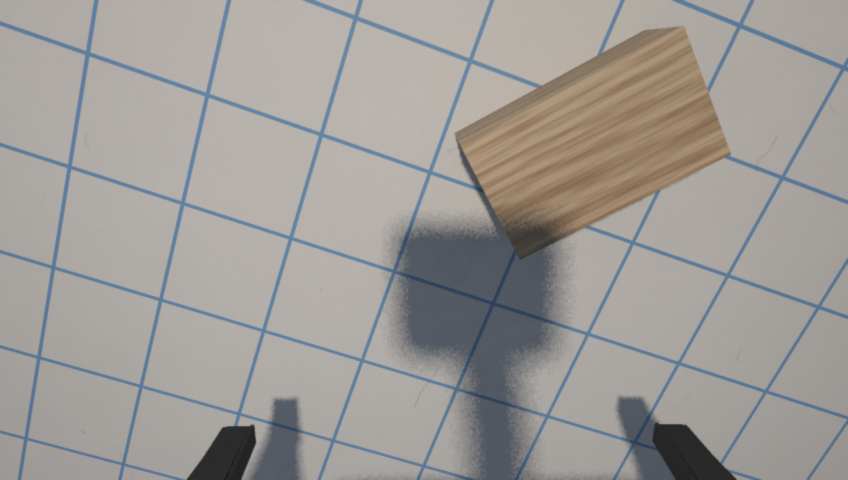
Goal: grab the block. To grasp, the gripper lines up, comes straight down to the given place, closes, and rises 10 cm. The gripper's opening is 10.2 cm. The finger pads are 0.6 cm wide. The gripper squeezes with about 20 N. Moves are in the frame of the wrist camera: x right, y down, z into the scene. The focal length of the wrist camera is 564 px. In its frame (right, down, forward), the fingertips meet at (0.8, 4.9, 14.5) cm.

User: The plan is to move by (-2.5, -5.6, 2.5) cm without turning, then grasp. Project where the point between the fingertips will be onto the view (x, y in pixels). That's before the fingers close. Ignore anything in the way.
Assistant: (367, 217)

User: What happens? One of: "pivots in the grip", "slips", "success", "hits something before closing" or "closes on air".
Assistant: hits something before closing

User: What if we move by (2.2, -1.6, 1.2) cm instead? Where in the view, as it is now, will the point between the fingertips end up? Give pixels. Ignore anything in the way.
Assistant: (531, 359)

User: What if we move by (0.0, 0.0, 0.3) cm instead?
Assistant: (454, 428)
